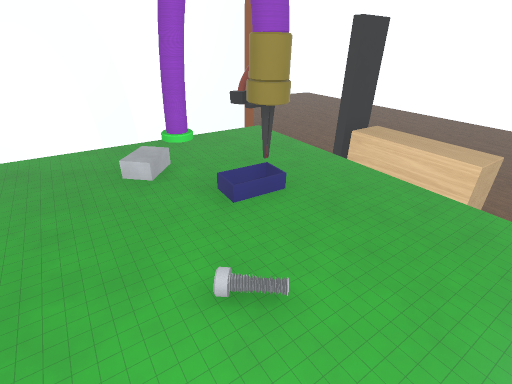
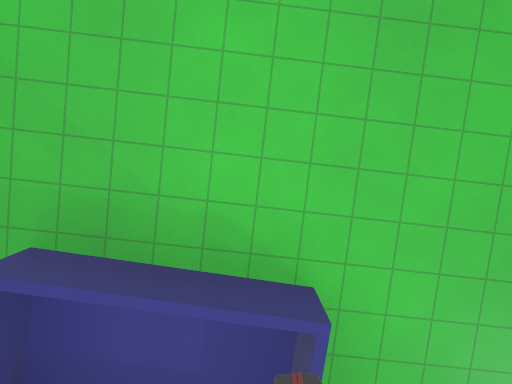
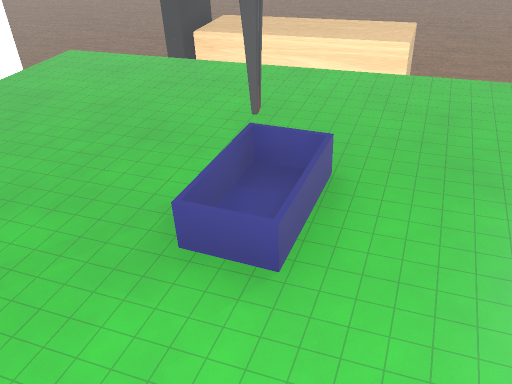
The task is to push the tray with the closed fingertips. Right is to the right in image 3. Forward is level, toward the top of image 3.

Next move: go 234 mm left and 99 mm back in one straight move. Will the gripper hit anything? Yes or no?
No
